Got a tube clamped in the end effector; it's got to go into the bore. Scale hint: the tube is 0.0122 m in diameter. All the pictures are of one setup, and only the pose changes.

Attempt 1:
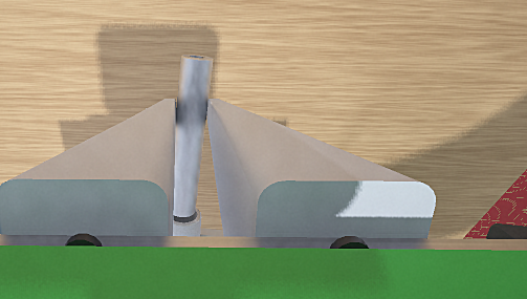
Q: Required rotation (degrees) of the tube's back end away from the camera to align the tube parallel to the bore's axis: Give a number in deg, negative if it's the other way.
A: -2
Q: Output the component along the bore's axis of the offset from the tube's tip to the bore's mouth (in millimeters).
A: 3

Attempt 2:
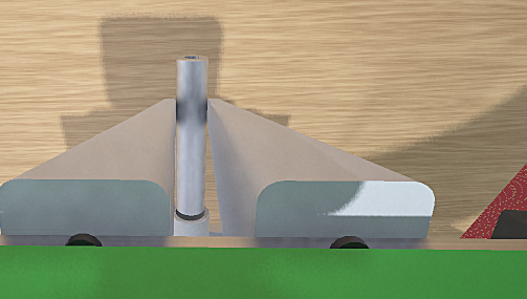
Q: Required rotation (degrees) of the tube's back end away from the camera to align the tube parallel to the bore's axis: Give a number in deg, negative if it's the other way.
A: 0
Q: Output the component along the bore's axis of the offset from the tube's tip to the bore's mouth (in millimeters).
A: 2

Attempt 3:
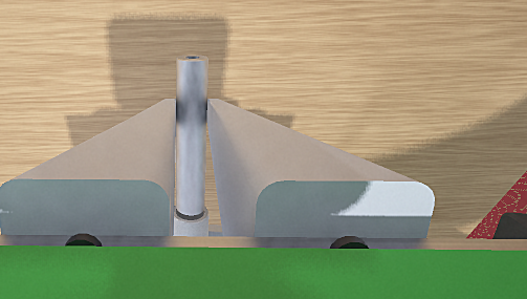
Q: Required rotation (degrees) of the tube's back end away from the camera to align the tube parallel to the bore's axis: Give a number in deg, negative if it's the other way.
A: 0
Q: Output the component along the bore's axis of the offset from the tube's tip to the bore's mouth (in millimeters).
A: 3

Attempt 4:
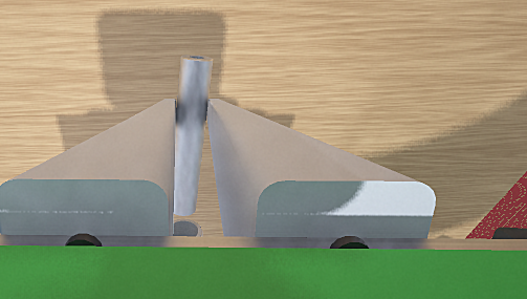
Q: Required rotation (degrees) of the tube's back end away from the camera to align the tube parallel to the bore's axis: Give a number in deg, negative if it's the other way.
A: -1
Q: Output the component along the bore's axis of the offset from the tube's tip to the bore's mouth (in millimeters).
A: 10

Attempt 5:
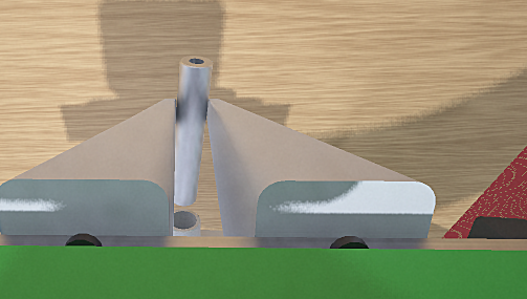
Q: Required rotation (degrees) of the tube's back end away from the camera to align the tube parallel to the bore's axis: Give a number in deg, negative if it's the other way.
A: 8
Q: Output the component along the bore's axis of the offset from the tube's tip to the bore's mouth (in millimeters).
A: 13

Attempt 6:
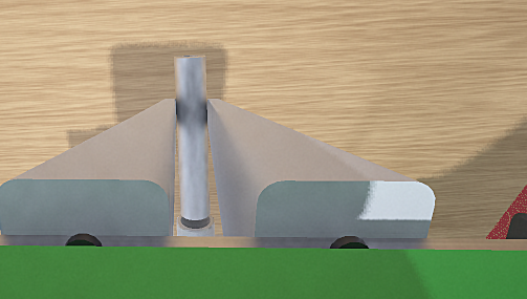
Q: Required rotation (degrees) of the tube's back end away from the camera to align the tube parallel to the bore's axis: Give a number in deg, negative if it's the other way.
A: -3
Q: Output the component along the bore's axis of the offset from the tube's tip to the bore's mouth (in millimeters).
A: 6

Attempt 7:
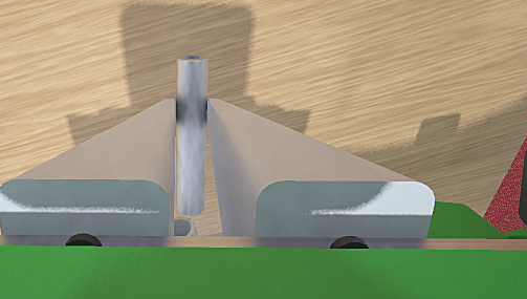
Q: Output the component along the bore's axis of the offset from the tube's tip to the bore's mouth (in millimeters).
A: 2

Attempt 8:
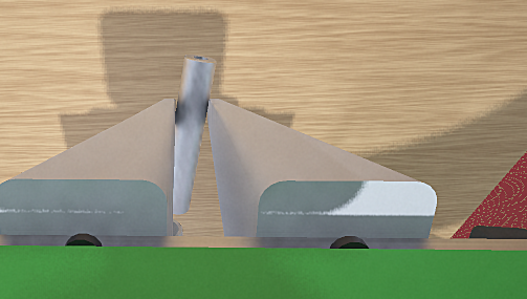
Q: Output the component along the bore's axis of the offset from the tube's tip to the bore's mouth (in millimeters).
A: 11
